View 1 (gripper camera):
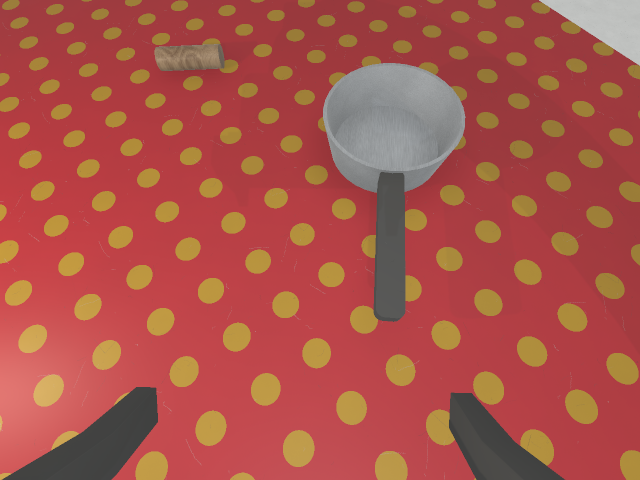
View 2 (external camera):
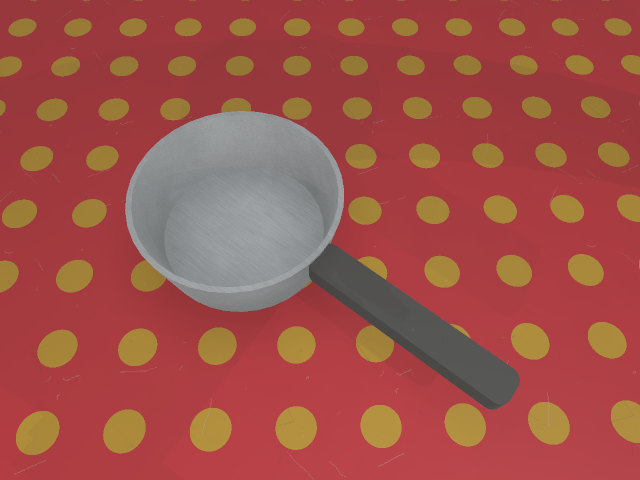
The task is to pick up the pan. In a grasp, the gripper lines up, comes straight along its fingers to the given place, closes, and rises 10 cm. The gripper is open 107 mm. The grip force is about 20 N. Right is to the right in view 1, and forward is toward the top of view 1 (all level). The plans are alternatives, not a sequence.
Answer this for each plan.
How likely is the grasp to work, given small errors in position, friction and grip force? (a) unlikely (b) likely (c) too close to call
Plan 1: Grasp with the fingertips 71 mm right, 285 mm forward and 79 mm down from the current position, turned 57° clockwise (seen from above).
a
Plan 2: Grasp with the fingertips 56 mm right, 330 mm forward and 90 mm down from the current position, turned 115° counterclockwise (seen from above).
a
